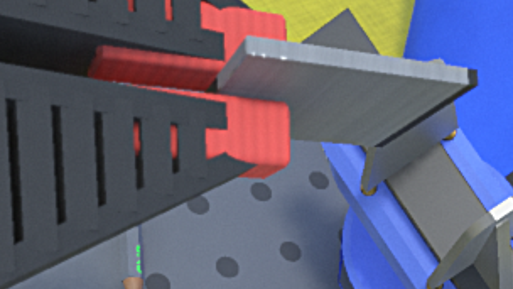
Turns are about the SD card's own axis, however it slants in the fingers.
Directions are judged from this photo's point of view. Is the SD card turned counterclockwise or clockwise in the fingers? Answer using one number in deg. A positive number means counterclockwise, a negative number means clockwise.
5

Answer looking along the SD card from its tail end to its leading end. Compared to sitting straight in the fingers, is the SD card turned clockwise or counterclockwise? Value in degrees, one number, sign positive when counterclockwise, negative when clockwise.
5
